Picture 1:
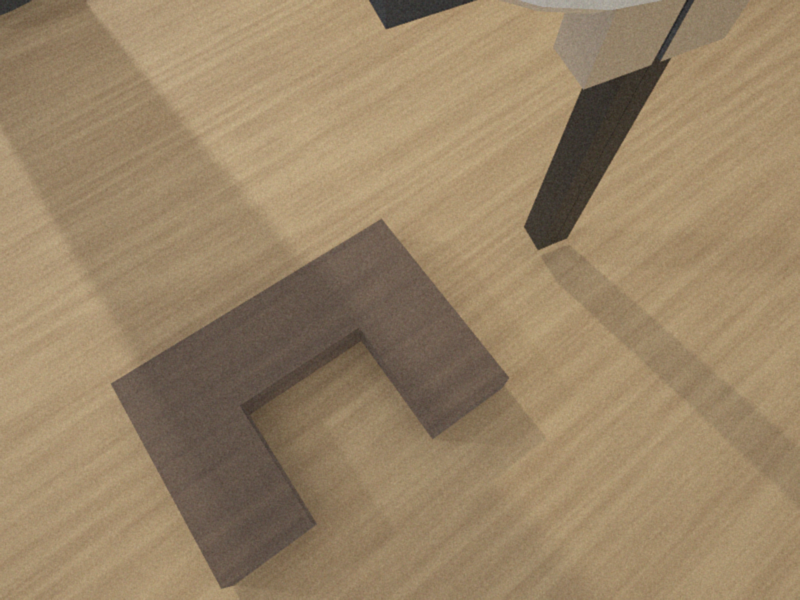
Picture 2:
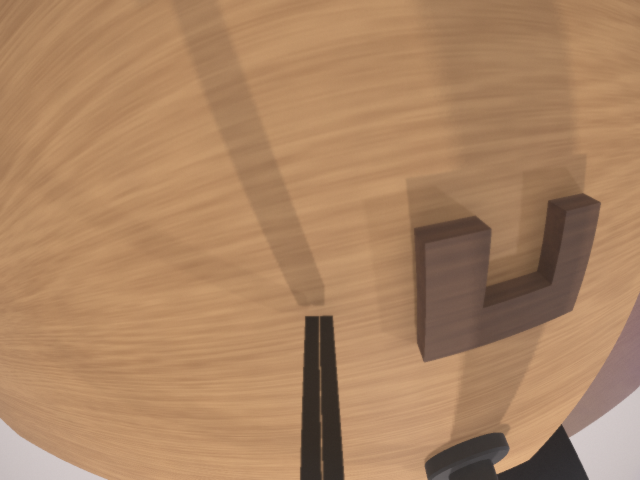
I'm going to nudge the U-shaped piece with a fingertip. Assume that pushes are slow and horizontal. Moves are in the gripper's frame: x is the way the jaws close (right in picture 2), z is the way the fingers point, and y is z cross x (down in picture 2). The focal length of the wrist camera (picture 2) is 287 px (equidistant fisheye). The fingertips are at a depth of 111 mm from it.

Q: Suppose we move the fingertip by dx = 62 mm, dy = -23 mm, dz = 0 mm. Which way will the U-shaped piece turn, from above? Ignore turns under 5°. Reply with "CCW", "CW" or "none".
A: CW
